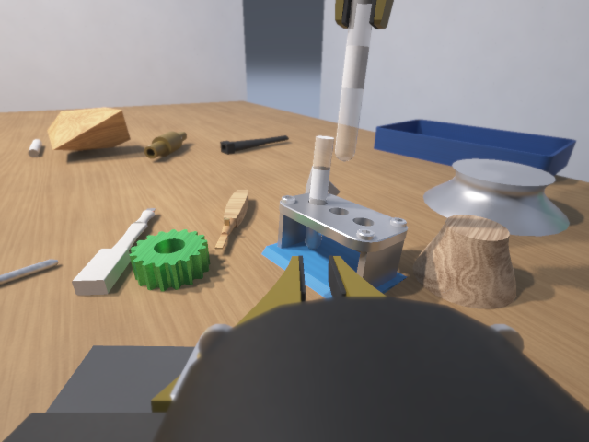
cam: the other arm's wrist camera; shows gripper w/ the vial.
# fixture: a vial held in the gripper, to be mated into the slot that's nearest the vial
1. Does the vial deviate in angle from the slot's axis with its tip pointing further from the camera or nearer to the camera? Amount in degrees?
1 deg further

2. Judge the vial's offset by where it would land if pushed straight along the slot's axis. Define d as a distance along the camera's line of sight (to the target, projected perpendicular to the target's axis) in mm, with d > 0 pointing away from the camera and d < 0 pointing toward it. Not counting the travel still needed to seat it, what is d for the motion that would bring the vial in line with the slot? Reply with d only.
4.7

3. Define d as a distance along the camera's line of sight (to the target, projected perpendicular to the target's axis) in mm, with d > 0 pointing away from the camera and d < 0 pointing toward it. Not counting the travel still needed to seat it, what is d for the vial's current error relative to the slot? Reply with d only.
-4.7
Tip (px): (343, 161)
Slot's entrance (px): (339, 211)
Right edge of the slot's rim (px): (349, 212)
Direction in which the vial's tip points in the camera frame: [-0.06, 0.92, 0.40]
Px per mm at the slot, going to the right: 2.2
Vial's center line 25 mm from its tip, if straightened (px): (353, 96)
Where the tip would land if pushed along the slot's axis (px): (336, 214)
